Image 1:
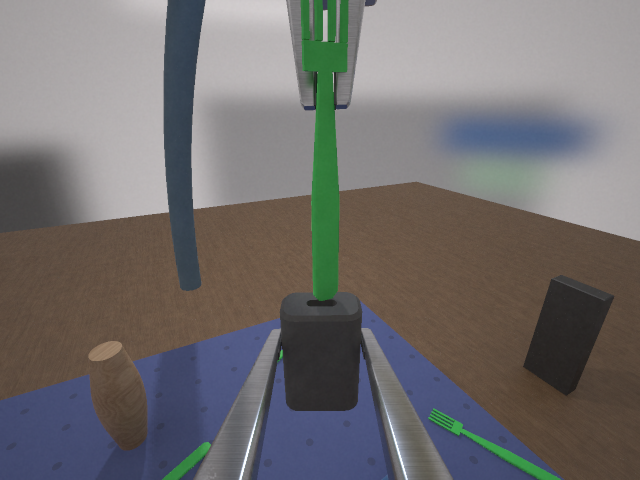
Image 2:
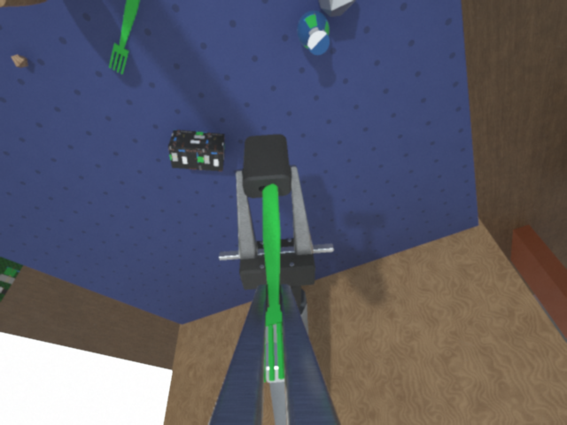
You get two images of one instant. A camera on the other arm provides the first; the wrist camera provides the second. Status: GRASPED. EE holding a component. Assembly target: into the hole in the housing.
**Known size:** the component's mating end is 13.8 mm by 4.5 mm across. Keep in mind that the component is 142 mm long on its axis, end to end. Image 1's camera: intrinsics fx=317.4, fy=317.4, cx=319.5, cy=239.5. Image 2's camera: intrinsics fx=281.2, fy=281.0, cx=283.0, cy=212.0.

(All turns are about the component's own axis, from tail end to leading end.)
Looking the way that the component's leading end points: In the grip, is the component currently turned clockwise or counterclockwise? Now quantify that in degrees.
29° counterclockwise

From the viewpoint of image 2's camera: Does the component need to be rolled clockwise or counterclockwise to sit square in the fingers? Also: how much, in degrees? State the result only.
29° clockwise

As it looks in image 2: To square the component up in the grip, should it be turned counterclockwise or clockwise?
Clockwise

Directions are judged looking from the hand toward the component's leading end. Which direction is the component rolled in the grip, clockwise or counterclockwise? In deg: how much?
29° counterclockwise
